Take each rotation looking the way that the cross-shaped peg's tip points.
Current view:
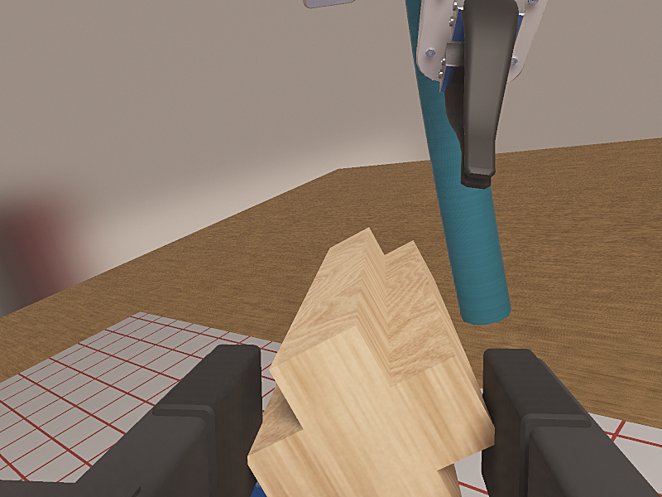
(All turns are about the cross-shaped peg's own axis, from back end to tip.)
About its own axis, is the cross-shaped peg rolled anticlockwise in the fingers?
Yes

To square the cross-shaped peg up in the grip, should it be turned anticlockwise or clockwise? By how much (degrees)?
28° clockwise
